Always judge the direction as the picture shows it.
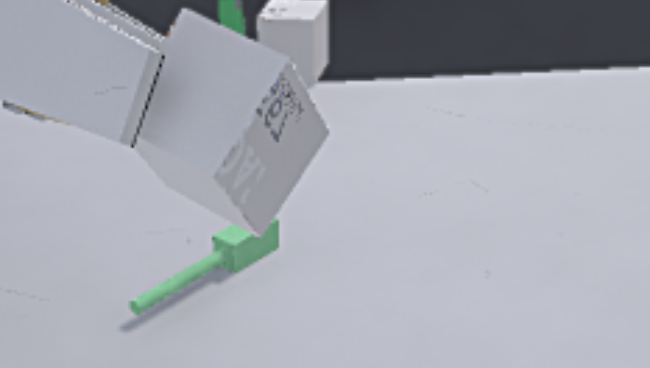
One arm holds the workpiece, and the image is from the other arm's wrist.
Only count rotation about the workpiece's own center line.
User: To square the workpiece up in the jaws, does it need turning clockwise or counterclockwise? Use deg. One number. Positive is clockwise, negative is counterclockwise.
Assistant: -20
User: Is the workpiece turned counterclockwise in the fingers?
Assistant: No
